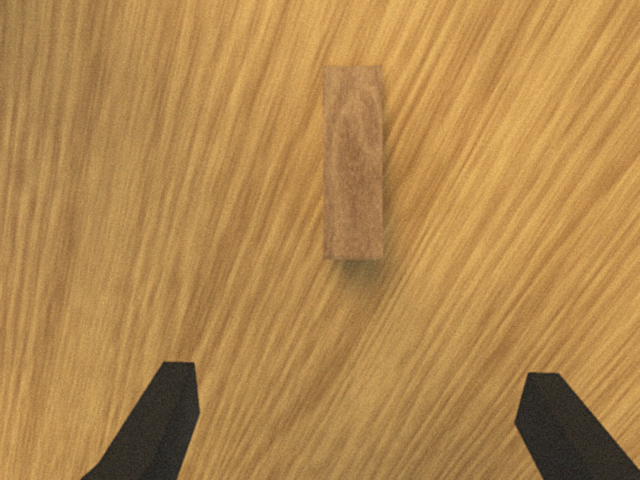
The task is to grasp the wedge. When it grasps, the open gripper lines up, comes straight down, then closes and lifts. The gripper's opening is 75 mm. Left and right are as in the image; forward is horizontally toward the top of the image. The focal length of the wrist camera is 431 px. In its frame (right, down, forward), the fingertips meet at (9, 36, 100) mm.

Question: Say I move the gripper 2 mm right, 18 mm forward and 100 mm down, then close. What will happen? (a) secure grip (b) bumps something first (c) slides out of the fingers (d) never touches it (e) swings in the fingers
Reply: d
